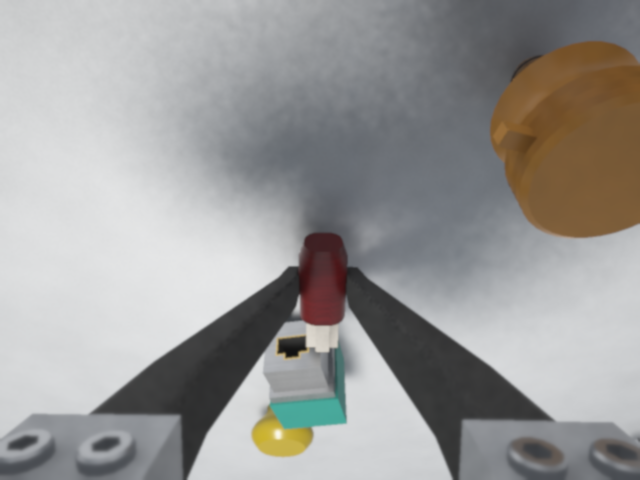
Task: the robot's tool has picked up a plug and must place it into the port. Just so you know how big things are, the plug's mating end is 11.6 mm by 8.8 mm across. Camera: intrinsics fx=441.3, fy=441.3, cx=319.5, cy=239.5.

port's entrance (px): (292, 344)
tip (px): (322, 341)
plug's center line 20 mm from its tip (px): (322, 302)
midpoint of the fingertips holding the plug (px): (322, 280)
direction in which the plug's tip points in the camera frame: [-0.01, 0.82, 0.57]
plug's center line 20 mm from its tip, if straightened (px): (311, 310)
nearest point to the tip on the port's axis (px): (291, 342)
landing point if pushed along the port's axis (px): (323, 343)

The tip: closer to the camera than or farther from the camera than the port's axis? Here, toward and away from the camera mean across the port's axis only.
closer

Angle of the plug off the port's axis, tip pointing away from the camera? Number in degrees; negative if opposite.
-5

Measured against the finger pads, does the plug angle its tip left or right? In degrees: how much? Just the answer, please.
0°
